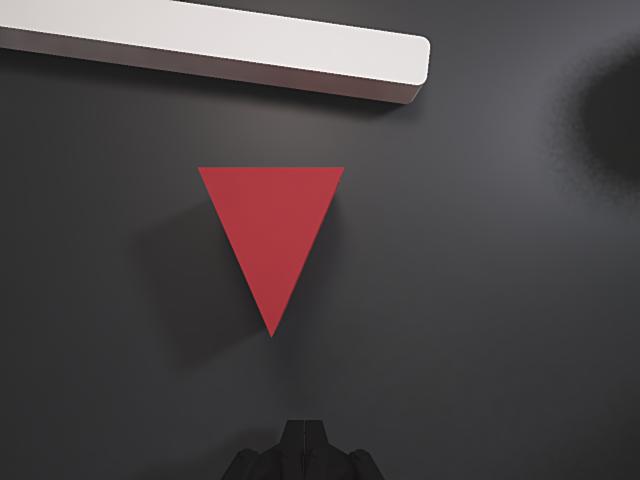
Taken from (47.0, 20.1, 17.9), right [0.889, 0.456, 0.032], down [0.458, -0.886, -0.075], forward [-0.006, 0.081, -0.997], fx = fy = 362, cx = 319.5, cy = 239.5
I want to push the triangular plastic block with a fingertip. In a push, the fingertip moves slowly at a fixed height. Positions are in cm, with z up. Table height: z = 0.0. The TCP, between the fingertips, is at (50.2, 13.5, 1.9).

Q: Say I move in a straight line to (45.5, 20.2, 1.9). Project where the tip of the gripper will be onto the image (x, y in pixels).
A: (280, 250)

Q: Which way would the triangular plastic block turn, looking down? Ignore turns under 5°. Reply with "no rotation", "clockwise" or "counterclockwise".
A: clockwise
